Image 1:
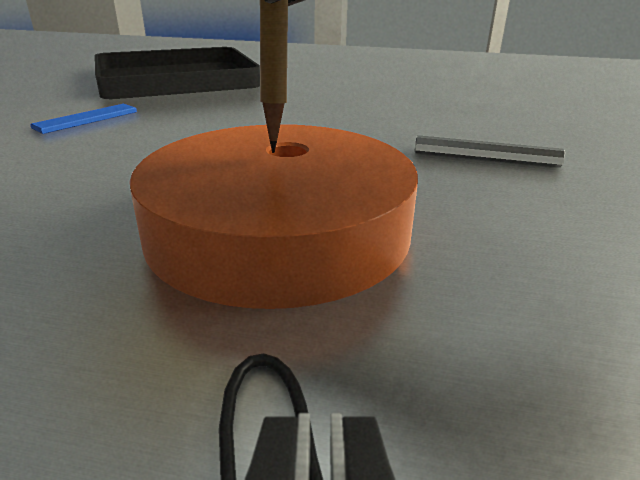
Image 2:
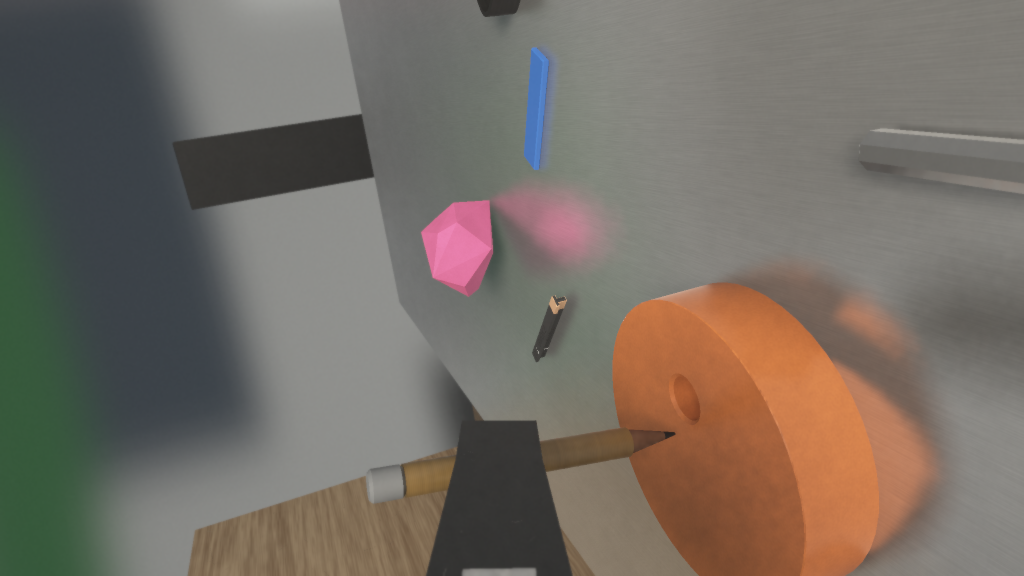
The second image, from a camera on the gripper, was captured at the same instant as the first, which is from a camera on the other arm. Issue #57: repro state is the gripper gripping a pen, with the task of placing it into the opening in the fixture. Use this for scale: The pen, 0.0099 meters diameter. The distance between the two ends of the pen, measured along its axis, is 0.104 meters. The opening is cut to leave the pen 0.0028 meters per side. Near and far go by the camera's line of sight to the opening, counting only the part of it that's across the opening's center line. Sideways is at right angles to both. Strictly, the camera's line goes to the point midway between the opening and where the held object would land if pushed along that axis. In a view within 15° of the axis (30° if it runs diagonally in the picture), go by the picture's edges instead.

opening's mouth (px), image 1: [287, 149]
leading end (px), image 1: [273, 152]
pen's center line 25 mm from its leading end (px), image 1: [273, 85]
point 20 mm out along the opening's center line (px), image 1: [286, 100]
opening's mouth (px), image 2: [684, 399]
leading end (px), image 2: [674, 433]
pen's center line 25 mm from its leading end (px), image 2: [610, 444]
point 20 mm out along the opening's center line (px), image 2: [632, 416]
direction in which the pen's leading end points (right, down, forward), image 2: [0.94, -0.07, 0.34]
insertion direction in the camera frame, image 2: [0.93, -0.23, 0.30]
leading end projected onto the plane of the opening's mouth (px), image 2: [682, 430]
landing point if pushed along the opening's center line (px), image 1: [273, 160]

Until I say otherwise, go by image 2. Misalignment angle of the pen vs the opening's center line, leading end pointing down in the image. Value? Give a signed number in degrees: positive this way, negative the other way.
8

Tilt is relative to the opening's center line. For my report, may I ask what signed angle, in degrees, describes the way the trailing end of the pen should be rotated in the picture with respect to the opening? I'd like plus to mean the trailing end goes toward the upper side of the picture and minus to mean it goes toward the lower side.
-8°

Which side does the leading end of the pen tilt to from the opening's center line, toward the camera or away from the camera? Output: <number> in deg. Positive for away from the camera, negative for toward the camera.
5

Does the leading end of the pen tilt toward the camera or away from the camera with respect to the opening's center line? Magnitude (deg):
away, 5 deg

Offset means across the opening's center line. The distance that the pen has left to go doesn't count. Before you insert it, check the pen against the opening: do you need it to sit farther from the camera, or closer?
Closer

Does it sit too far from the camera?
Yes.

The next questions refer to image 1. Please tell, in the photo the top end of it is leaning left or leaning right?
right
